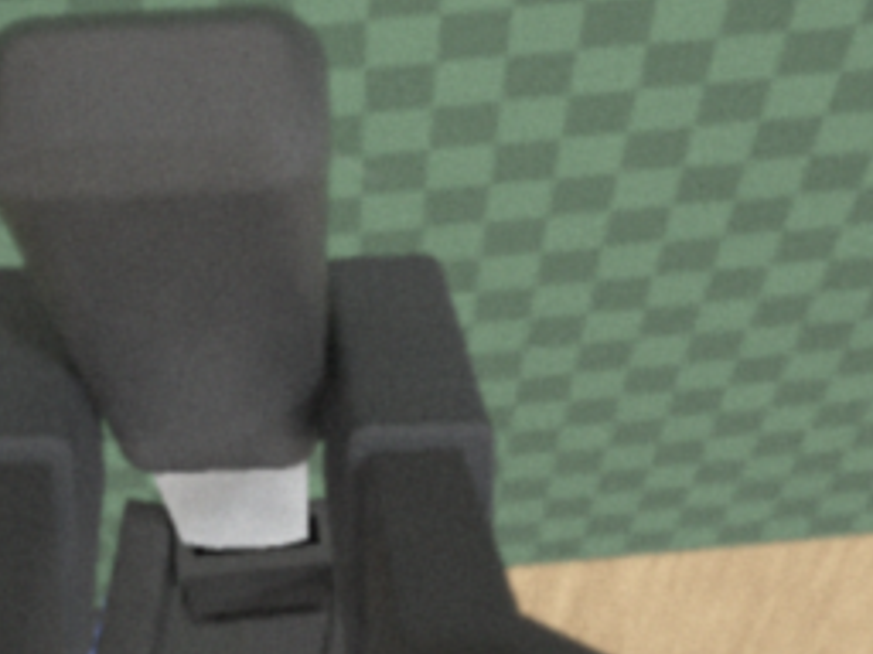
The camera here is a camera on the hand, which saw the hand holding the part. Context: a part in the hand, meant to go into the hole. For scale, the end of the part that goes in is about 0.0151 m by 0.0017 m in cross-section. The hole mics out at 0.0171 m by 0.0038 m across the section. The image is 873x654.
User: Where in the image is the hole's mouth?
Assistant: (255, 536)

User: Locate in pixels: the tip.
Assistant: (247, 542)

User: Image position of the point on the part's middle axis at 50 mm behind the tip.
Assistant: (229, 462)

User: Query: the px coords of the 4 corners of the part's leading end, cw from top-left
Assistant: (217, 540), (277, 538), (277, 545), (217, 547)

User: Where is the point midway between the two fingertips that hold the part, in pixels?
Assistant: (210, 374)

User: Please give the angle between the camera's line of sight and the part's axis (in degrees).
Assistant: 8.7 deg

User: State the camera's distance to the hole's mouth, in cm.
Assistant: 22.2 cm

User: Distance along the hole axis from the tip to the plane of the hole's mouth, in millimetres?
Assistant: Hard to tell from nearly end-on: probably 8 to 31 mm. A side view would settle it.

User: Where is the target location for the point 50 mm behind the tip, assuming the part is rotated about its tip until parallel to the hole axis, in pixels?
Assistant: (240, 461)

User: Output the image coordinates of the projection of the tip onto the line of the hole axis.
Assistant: (254, 520)

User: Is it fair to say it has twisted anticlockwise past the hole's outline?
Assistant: No

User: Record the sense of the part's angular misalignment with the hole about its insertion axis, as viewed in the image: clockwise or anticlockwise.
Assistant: clockwise

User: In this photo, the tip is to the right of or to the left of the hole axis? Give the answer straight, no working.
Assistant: Left

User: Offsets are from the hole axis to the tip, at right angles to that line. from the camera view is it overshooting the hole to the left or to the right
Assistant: to the left

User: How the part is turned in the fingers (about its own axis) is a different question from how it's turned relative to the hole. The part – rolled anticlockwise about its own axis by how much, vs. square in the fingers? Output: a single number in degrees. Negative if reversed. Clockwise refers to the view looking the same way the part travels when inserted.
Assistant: 0.0

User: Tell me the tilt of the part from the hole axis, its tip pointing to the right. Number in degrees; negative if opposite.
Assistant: 1.2

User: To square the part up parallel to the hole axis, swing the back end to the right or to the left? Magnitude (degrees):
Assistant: Right, 1.2 deg

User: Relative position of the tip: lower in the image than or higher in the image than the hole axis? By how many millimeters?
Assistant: Lower, 3 mm

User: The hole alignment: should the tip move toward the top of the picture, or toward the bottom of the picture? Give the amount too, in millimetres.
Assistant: Up, 3 mm
